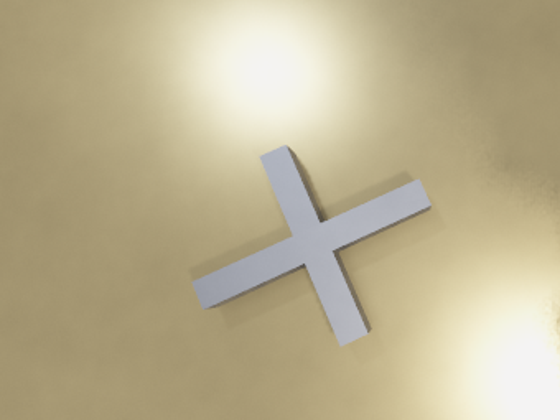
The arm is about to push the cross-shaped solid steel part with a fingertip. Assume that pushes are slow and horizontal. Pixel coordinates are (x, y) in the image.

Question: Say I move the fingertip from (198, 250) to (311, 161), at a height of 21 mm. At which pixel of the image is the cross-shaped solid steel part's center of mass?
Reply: (316, 244)

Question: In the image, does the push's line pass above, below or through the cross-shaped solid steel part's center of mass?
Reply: Above it

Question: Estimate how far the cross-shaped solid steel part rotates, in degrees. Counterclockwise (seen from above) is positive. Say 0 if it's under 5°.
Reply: -29
